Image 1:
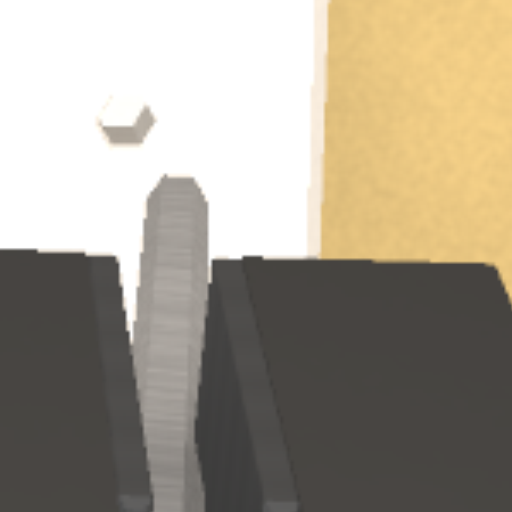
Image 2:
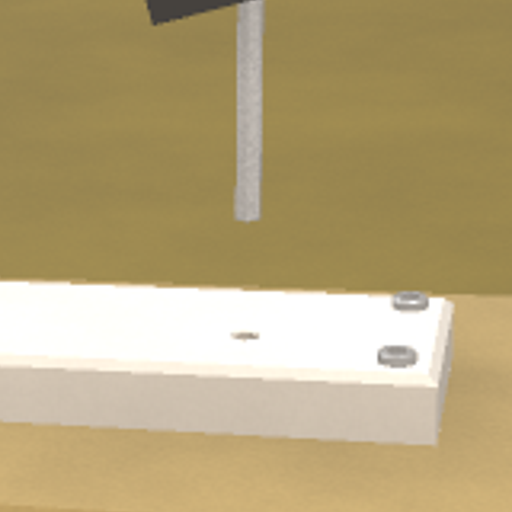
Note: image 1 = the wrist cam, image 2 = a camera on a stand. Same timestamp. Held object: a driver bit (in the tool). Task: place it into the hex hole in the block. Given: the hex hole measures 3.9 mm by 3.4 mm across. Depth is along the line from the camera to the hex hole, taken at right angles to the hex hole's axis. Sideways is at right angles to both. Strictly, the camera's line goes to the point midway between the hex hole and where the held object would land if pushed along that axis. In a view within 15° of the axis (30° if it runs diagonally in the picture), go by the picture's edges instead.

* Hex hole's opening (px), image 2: (245, 334)
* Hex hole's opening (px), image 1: (127, 121)
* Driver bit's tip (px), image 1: (177, 199)
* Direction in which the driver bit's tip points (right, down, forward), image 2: [0.03, 0.99, 0.14]
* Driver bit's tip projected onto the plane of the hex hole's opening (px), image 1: (134, 116)
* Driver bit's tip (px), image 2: (248, 220)
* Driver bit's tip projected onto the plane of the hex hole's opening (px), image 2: (248, 335)
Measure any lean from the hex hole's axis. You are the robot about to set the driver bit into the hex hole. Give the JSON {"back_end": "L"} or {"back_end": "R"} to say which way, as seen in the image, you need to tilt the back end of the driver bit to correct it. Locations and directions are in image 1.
{"back_end": "R"}
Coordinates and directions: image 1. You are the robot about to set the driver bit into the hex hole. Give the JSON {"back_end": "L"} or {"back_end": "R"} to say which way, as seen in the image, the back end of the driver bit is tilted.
{"back_end": "L"}
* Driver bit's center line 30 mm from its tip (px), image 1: (164, 434)
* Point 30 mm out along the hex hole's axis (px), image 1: (214, 293)
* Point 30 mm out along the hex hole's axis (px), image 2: (246, 123)
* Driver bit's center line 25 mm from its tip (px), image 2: (250, 34)
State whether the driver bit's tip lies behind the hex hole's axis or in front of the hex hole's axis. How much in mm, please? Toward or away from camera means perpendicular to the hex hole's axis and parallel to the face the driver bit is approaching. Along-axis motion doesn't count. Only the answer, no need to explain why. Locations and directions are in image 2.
In front, 0.5 mm
